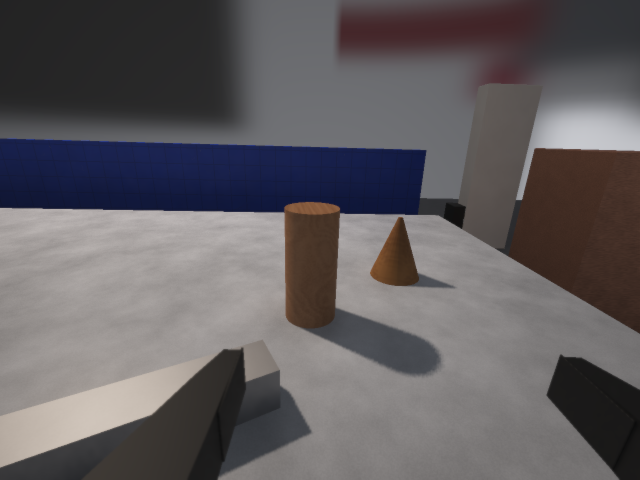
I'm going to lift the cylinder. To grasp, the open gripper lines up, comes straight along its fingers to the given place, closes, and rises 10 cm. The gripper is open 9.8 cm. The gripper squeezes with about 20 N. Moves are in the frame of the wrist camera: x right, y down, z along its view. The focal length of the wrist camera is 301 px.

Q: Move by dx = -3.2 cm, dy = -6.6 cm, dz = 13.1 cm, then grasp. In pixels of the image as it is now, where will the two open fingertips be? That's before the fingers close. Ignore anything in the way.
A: (245, 206) and (376, 209)

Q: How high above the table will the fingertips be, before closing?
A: 9.4 cm

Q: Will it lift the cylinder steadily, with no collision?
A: Yes.
